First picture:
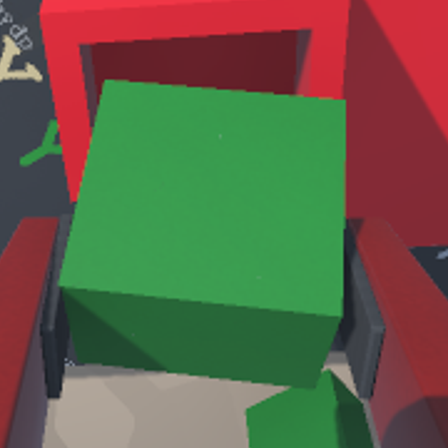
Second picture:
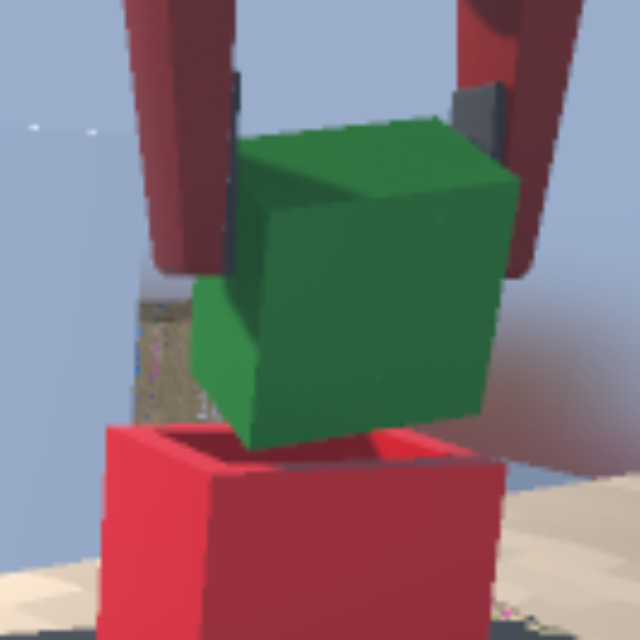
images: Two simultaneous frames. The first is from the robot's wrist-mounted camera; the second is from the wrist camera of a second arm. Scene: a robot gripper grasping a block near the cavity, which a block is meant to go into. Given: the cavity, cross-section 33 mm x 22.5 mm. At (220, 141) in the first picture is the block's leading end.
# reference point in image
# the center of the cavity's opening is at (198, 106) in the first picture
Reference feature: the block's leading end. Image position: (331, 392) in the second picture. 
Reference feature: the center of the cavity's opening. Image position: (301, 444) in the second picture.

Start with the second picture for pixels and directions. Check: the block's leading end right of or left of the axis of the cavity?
right
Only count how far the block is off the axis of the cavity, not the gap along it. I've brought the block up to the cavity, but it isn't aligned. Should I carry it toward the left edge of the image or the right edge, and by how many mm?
The left edge, 3.4 mm
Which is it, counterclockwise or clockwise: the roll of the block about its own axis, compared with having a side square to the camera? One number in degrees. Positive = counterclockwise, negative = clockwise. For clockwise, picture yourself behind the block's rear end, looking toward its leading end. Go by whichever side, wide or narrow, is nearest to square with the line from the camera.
27
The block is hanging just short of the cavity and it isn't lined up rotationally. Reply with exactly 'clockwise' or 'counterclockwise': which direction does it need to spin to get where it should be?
counterclockwise
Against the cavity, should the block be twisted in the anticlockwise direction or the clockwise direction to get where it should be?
anticlockwise
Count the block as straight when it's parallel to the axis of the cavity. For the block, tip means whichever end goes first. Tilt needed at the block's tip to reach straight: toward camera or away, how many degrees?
Toward, 21°
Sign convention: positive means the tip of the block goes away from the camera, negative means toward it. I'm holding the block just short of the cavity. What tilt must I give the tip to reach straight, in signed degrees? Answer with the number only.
-21
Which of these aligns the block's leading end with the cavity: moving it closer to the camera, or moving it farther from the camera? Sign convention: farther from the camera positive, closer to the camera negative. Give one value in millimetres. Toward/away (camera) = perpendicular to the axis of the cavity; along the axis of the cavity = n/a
0.1
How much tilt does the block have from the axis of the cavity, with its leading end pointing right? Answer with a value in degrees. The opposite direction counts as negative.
-1
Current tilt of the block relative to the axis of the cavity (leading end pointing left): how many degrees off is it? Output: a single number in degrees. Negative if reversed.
1
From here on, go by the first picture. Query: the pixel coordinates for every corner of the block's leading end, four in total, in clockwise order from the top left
(104, 79), (346, 99), (321, 195), (115, 175)
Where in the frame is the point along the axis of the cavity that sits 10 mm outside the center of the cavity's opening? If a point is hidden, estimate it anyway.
(201, 142)
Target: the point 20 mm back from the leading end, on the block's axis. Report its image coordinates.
(206, 259)
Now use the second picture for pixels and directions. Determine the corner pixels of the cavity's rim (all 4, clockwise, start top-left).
(153, 431), (364, 426), (454, 456), (228, 464)
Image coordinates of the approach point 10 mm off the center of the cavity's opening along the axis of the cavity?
(307, 369)
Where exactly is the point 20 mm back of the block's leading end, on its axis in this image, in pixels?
(347, 252)
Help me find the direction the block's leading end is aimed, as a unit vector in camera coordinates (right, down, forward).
[-0.01, 0.81, 0.59]
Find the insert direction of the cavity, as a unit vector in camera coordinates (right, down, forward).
[-0.04, 0.96, 0.26]
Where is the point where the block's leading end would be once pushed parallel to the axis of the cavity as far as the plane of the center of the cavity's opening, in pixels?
(327, 446)
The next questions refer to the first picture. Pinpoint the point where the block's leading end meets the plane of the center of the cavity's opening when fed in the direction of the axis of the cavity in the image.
(217, 116)
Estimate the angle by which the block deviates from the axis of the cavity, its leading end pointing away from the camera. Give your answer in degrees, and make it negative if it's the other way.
-18
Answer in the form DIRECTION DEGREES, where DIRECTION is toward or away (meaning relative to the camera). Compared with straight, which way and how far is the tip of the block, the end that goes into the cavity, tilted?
toward 18
